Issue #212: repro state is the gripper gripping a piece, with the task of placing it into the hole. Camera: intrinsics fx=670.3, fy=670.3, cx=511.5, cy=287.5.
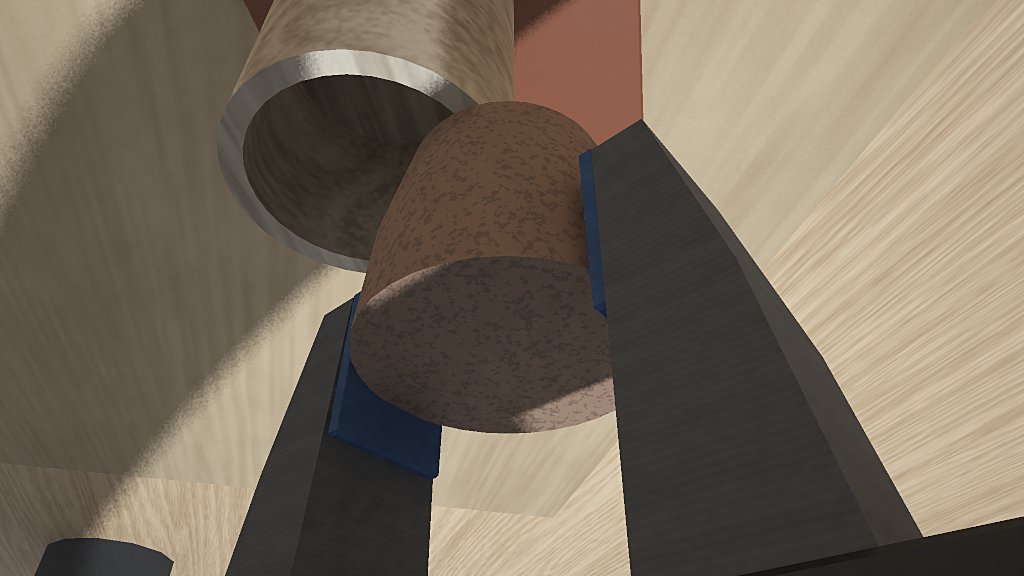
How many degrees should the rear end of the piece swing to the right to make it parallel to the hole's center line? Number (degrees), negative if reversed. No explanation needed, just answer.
0
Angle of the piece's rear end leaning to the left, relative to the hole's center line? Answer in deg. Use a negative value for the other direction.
0
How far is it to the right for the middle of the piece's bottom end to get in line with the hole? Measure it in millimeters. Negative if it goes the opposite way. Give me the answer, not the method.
-18.6
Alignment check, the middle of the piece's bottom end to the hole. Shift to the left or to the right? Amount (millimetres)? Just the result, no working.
Left, 18.6 mm
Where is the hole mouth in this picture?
(369, 180)
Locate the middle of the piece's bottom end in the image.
(508, 182)
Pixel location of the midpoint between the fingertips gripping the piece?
(503, 263)
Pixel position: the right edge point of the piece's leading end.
(601, 193)
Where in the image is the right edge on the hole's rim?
(489, 195)
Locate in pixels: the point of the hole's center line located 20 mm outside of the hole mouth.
(346, 296)
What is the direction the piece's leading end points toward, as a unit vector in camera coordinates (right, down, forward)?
[0.00, -0.77, 0.63]
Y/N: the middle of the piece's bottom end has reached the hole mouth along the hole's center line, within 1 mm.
Yes
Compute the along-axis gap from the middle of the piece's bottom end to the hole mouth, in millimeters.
0.2 mm
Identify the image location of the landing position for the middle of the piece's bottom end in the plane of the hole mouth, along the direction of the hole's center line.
(508, 181)
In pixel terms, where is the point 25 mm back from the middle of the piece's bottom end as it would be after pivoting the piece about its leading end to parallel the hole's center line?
(507, 333)
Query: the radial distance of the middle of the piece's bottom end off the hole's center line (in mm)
18.8 mm
